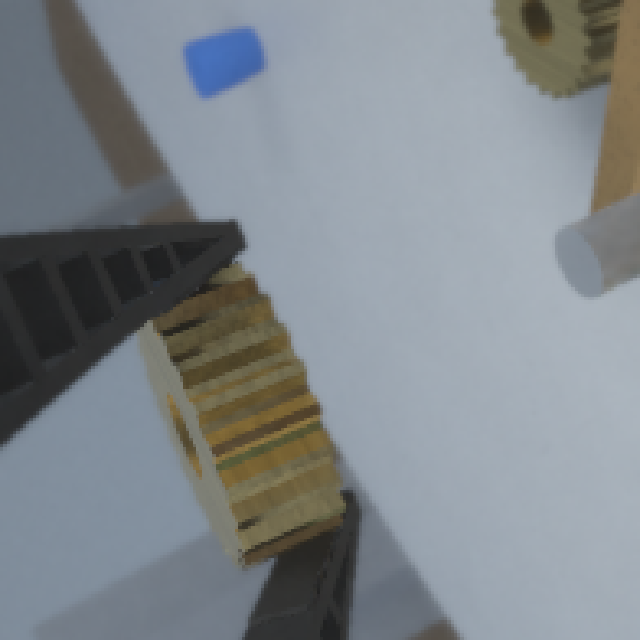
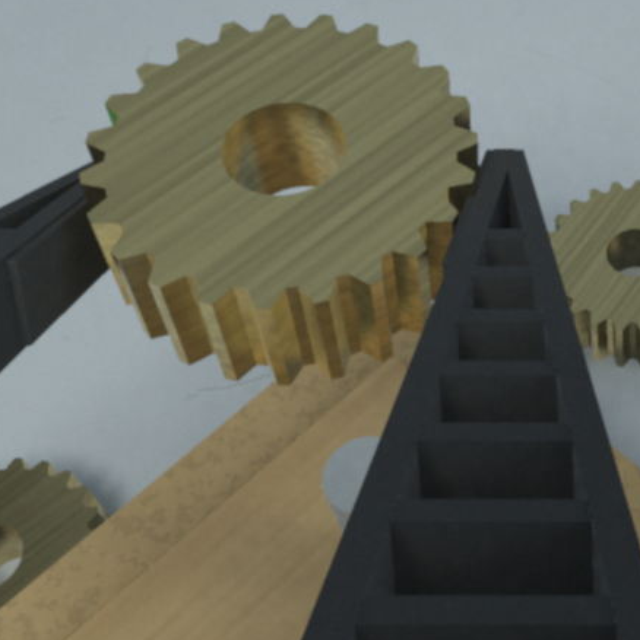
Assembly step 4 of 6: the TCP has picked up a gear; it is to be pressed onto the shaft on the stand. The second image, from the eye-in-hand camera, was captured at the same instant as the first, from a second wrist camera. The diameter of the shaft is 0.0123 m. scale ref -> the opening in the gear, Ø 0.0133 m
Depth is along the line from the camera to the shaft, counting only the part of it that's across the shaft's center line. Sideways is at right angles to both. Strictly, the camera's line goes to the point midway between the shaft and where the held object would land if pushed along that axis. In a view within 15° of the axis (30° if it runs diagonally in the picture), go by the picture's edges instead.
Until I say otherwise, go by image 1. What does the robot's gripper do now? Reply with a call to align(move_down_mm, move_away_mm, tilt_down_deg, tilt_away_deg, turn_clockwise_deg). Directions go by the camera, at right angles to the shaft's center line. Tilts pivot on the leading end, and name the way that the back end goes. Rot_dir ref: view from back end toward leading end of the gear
align(2.1, -6.6, 5, 2, 0)
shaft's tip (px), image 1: (577, 263)
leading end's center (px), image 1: (279, 397)
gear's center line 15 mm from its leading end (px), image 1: (185, 435)
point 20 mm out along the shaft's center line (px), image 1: (472, 315)
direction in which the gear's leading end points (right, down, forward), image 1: [0.83, -0.36, 0.43]
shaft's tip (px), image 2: (364, 474)
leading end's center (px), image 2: (302, 230)
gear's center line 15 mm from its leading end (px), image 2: (284, 148)
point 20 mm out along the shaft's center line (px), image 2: (338, 407)
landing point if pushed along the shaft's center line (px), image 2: (373, 432)
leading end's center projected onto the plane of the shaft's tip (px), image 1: (554, 260)
